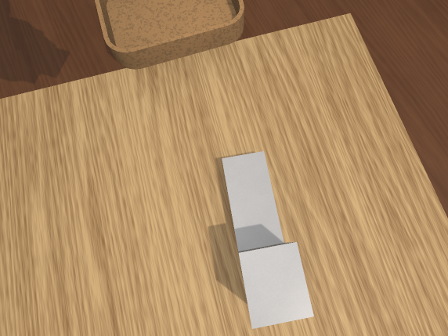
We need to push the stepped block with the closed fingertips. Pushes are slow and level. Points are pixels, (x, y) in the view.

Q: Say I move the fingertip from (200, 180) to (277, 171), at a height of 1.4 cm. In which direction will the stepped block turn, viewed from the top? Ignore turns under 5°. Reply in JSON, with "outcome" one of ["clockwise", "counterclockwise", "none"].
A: {"outcome": "clockwise"}

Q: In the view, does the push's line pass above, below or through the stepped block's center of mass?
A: Above it

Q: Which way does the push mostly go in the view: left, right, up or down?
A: right
